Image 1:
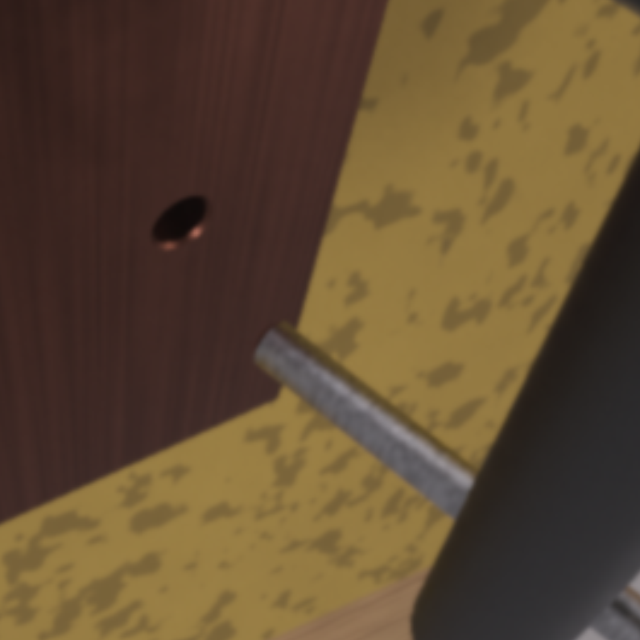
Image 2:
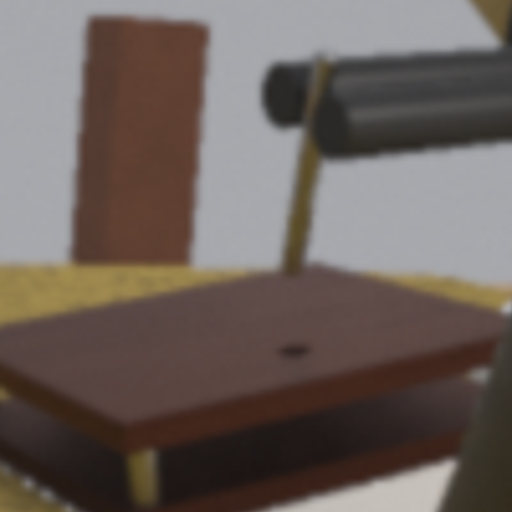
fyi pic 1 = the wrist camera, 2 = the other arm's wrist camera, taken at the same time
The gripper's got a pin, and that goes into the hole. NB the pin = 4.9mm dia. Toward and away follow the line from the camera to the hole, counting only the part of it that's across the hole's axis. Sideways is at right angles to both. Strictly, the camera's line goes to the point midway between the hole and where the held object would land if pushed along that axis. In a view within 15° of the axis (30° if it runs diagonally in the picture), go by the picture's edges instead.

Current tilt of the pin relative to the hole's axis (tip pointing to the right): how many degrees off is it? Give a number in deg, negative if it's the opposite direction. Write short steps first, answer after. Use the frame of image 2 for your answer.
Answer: Tip at [291, 273]
30 mm back along its center line: [314, 129]
If it were straight, that would be at [280, 119]
The difference has a component of 33.2 px to the right
At about 5.33 px/mm, that's 33.2 / 5.33 = 6.2 mm
Its back end leans asin(6.2 / 30) = 12° that way, so its tip points to the left
Final answer: -12

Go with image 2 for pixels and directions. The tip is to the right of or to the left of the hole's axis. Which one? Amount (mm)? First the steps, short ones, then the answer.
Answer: Tip at [291, 273], hole at [294, 350]
Gap along the axis ≈ 15.5 mm
Pushed straight in, it lands at [296, 351]
Its miss has a component of 1.6 px to the right
Scale that way ≈ 5.12 px/mm
Offset = 1.6 / 5.12 = 0.3 mm
Final answer: Right, 0.3 mm

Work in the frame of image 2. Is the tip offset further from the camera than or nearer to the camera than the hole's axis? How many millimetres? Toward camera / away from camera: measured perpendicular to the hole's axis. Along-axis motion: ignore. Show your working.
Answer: Image 2: tip at [291, 273], hole at [294, 350]
Image 1: tip at [264, 338], hole at [181, 222]
Let g be the gap along the axis, d the offset away from image 2's camera, and s the offset to the right in image 2
s ≈ 0.3 mm
In image 2 it looks 14.9 mm out along the axis: 0.97 g + 0.26 d = 14.9
In image 1 it looks 13.2 mm out along the axis: 0.84 g - 0.45 d - 0.3 s = 13.2
Solving: g = 15.5 mm, d = -0.6 mm
Final answer: Nearer, 0.6 mm

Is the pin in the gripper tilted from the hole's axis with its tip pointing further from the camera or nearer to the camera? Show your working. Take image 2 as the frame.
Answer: If it were straight, the pin would be seen about 78° from end-on
It's seen about 65° from end-on
Its back end leans 78 - 65 = 13° nearer to the camera, so its tip points further from the camera
Final answer: Further
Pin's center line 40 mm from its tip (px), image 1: [603, 601]
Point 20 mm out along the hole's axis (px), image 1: [283, 376]
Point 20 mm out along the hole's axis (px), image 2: [287, 250]
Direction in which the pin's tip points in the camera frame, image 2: [-0.13, 0.86, 0.49]
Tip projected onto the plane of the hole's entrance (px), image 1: [186, 220]
